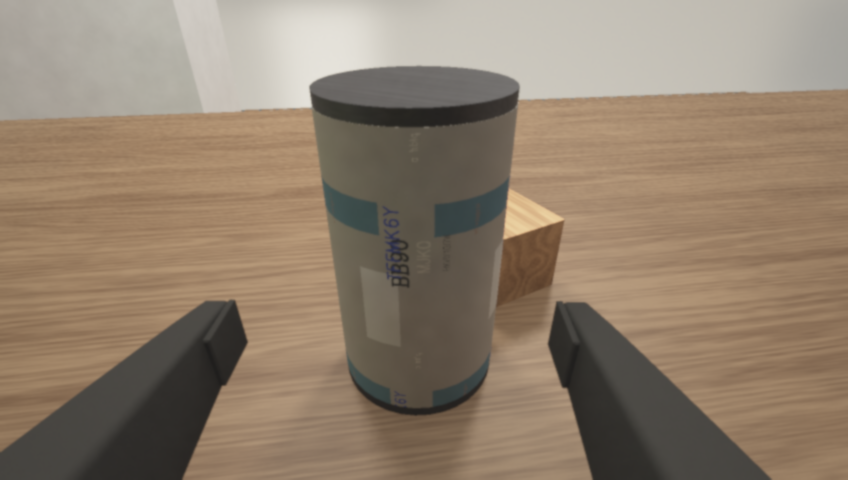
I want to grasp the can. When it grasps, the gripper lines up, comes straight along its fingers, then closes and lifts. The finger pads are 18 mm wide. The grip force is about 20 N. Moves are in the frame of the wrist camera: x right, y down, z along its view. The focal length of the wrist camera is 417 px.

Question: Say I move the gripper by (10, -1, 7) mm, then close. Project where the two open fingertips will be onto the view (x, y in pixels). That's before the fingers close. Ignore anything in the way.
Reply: (282, 315) and (575, 316)

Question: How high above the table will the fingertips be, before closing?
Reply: 58 mm

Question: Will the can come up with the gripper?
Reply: No.
